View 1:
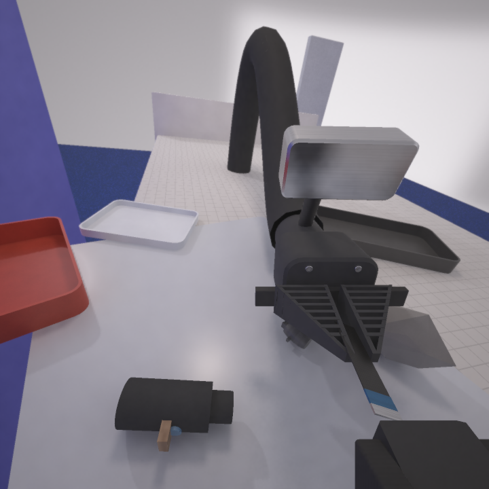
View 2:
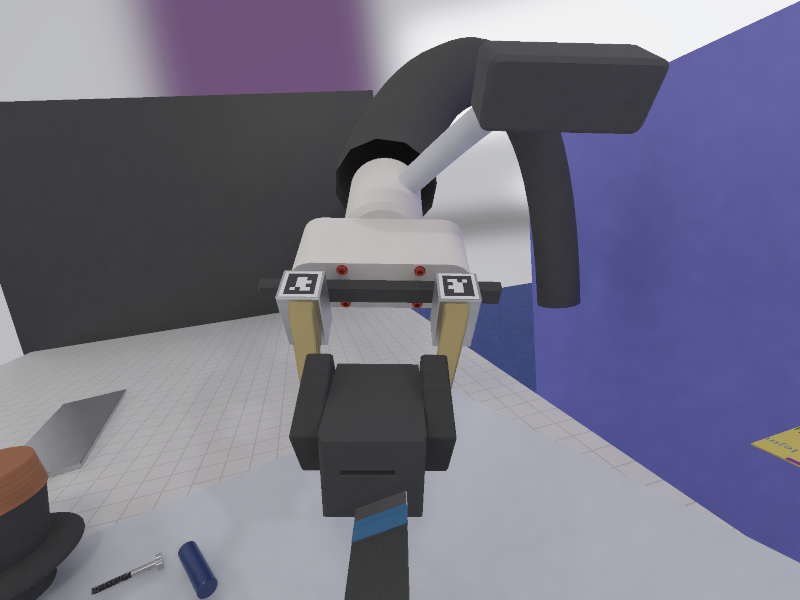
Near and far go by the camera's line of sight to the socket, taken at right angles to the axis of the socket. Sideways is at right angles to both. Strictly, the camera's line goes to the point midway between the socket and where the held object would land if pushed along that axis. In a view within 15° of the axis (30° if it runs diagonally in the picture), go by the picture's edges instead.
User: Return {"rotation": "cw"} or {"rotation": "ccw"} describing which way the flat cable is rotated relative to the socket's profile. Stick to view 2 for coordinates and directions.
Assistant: {"rotation": "ccw"}
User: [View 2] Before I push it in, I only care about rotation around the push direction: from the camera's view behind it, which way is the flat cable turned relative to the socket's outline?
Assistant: Counterclockwise
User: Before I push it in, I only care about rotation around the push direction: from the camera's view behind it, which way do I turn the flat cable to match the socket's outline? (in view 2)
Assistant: Clockwise
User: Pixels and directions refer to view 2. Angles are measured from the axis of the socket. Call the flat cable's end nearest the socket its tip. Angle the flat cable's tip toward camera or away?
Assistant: toward
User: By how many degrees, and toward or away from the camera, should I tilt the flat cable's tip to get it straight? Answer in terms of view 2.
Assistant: 3.0 degrees, toward the camera.
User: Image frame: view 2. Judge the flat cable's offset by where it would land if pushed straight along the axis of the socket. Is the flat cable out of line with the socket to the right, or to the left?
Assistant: right
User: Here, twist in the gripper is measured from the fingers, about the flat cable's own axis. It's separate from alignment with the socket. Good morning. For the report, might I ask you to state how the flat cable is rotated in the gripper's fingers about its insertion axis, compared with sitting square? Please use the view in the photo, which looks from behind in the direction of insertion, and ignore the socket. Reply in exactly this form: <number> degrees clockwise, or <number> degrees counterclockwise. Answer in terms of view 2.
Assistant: 25.7 degrees counterclockwise
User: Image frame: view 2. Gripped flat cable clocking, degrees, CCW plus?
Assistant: +25.7°
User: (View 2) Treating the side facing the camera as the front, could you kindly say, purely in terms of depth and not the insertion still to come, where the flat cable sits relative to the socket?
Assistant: Behind it
